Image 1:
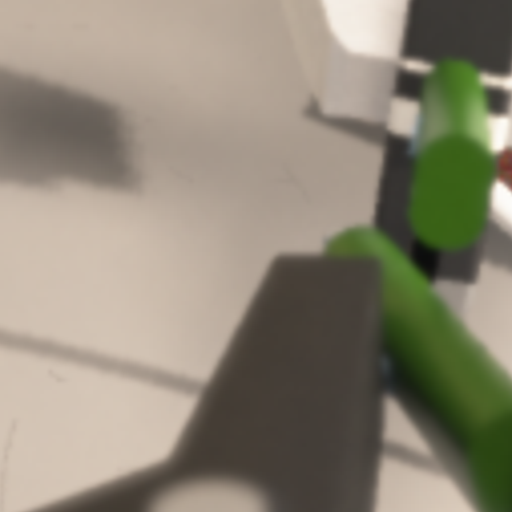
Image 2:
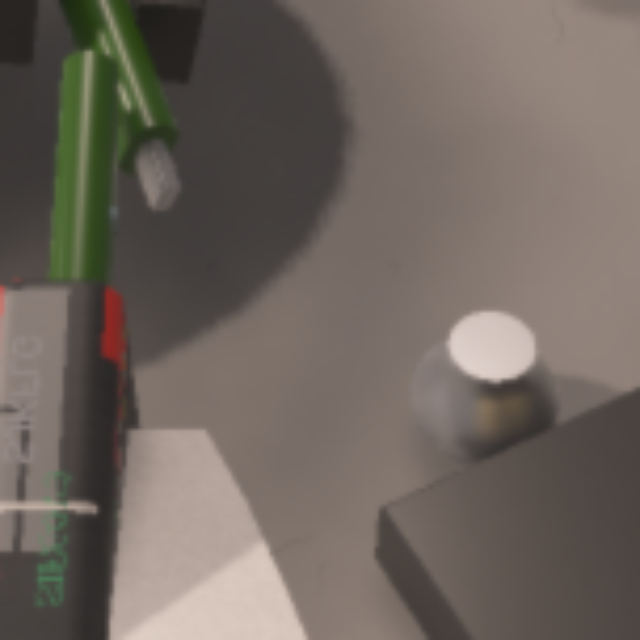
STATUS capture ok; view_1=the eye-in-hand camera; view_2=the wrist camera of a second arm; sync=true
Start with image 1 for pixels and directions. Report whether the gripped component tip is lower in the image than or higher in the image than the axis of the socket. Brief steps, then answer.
Tip at [340, 251], socket at [423, 262]
Gap along the axis ≈ 23.8 mm
Pushed straight in, it lands at [356, 181]
Its miss has a component of 81.7 px toward the top of the picture
Scale that way ≈ 10.34 px/mm
Offset = 81.7 / 10.34 = 7.9 mm
Final answer: higher
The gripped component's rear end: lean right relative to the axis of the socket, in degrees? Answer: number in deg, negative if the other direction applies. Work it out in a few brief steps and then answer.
Tip at [340, 251]
30 mm back along its center line: [465, 408]
If it were straight, that would be at [308, 390]
The difference has a component of 154.5 px right
At about 16.42 px/mm, that's 154.5 / 16.42 = 9.4 mm
Its rear end leans asin(9.4 / 30) = 18° that way, so its tip points left
Final answer: +18
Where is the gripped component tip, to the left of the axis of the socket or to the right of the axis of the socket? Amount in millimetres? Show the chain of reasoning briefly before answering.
Tip at [340, 251], socket at [423, 262]
Gap along the axis ≈ 23.8 mm
Pushed straight in, it lands at [356, 181]
Its miss has a component of 63.4 px left
Scale that way ≈ 10.55 px/mm
Offset = 63.4 / 10.55 = 6.0 mm
Final answer: left, 6.0 mm
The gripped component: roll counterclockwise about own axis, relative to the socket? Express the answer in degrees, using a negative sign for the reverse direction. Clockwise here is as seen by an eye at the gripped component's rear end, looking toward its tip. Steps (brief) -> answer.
Across its tip, its midline runs from [327, 256] to [353, 247]
Matched to the socket, that would run from [327, 250] to [353, 252]
So it's rolled about 24° counterclockwise
Final answer: +24
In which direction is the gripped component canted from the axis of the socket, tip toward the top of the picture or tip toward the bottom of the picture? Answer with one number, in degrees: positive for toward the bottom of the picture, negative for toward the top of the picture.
-4
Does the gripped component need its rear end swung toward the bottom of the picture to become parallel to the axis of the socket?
no
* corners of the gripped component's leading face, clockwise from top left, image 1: [320, 233], [347, 224], [359, 270], [333, 278]
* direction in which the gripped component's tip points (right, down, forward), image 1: [-0.36, -0.41, 0.84]
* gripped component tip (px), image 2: [166, 198]
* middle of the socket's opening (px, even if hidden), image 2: [89, 437]
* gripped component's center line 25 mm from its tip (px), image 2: [98, 17]
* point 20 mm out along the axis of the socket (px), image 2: [98, 263]
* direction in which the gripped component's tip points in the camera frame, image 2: [0.32, 0.82, -0.47]
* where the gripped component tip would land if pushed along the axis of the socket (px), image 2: [161, 409]
